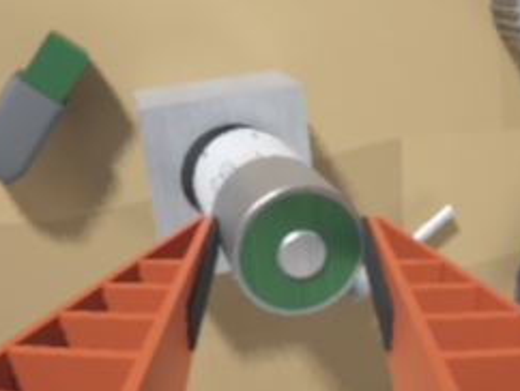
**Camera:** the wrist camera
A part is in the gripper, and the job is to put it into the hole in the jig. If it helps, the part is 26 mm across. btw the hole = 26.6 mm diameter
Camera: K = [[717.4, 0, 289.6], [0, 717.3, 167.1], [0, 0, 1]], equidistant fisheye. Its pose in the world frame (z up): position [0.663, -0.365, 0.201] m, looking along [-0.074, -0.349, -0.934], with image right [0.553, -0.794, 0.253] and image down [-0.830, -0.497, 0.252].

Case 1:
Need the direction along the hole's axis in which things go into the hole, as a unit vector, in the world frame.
[0.00, 0.00, -1.00]
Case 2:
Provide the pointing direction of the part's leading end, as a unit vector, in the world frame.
[0.00, 0.01, -1.00]
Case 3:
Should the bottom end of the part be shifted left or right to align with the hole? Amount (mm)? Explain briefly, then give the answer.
Leading end at (246, 179), hole at (232, 175)
Gap along the axis ≈ 3.7 mm
Pushed straight in, it lands at (243, 175)
Its miss has a component of 10.4 px right
Scale that way ≈ 3.9 px/mm
Offset = 10.4 / 3.9 = 2.7 mm
=> left, 2.7 mm
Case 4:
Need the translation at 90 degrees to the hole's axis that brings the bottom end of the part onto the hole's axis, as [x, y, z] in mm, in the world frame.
[-1.3, 2.4, 0.0]
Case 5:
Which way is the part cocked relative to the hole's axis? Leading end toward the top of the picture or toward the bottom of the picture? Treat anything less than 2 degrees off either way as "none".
none
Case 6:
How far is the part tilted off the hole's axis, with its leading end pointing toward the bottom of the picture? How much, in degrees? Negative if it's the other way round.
0
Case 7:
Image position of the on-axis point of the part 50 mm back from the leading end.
(301, 253)
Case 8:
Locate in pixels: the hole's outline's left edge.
(180, 178)
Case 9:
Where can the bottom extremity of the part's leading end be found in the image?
(246, 228)
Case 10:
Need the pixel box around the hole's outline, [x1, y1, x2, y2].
[180, 123, 283, 224]
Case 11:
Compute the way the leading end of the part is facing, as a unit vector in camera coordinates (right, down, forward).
[-0.26, -0.26, 0.93]
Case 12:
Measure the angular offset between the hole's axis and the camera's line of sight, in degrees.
18 degrees
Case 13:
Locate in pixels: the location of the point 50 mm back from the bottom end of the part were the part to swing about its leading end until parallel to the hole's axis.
(299, 252)
